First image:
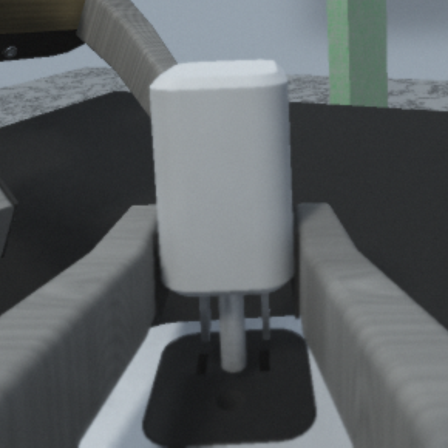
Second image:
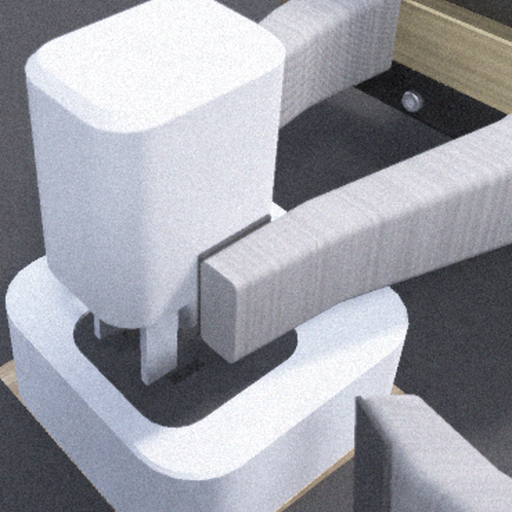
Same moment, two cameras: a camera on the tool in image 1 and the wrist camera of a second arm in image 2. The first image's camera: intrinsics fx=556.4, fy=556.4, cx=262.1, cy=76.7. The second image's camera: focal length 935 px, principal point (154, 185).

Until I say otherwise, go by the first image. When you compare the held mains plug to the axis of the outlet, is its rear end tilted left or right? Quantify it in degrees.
right, 1°
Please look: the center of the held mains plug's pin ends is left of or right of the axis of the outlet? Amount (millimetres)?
right, 1.0 mm
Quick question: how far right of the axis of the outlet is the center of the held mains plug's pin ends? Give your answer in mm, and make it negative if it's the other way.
1.0
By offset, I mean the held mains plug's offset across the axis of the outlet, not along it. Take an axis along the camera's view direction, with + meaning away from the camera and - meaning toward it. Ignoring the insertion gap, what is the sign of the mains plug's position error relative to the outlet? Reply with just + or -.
+
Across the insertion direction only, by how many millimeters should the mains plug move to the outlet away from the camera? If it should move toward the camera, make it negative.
-5.4 mm
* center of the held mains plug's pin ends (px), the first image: (235, 348)
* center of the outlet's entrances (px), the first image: (232, 378)
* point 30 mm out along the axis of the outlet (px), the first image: (222, 230)
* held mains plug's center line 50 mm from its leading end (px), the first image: (223, 104)
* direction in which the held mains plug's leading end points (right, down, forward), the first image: [0.04, 0.99, 0.12]
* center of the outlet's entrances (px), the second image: (185, 334)
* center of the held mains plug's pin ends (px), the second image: (158, 336)
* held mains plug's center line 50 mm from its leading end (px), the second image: (156, 91)
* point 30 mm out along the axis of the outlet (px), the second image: (189, 205)
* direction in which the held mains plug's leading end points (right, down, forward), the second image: [0.01, 0.77, 0.63]
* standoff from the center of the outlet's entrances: 2.8 mm
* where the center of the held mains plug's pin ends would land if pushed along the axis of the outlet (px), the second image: (158, 347)
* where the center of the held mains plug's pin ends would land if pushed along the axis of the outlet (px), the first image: (236, 360)
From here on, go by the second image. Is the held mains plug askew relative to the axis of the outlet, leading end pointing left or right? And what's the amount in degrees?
right, 1°
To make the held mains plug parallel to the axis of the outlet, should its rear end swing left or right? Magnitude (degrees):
right, 1°
